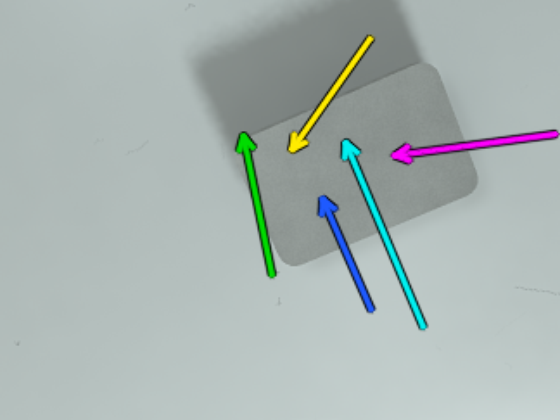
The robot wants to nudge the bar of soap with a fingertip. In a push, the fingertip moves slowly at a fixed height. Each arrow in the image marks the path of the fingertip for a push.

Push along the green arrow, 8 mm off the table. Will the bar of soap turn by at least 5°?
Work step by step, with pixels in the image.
The push goes from [272, 275] to [243, 135].
In the image, it goes mostly up.
The center of mass is at [354, 163].
The push's line passes left of the center of mass.
Pushing up, left of the center of mass, turns it clockwise.
Answer: Yes
